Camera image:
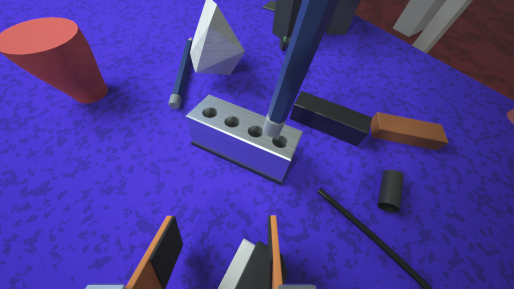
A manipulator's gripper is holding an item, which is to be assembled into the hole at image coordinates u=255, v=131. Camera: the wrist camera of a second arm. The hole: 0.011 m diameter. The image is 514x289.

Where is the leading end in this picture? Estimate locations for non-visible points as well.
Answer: [271, 131]

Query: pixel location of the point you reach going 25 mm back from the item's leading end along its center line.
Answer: [284, 95]

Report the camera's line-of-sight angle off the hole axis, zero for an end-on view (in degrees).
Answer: 43

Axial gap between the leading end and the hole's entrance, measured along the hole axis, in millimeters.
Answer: 20.5 mm

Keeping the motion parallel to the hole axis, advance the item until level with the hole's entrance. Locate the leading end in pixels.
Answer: [266, 152]

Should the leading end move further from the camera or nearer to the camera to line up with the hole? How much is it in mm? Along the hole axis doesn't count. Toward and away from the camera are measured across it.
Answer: 16.7 mm further

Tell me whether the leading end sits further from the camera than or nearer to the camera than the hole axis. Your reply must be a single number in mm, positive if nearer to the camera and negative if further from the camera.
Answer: 16.7

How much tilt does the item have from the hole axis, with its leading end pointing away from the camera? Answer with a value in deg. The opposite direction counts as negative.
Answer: 2

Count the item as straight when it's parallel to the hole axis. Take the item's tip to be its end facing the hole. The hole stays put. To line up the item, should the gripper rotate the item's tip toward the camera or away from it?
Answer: Rotate the tip 2° toward the camera.

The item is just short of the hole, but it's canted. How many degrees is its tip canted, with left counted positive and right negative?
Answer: +5°

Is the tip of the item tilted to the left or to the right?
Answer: The tip is tilted to the left.
